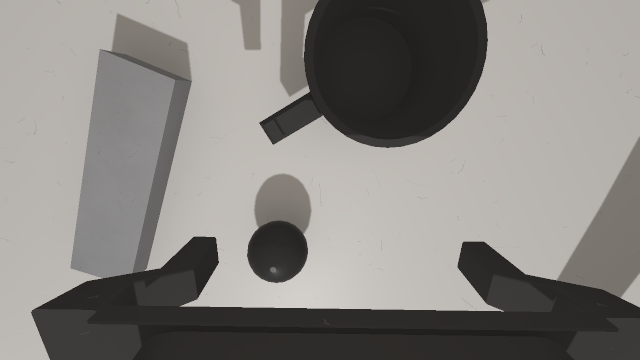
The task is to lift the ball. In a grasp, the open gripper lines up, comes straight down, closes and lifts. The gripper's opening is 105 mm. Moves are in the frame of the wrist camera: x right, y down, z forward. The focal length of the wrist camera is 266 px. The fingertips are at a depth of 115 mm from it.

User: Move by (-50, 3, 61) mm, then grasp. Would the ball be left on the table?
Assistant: Yes.

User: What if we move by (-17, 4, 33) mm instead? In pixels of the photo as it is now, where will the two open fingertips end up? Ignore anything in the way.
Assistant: (209, 242) and (397, 245)

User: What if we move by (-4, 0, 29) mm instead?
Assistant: (231, 236) and (425, 240)
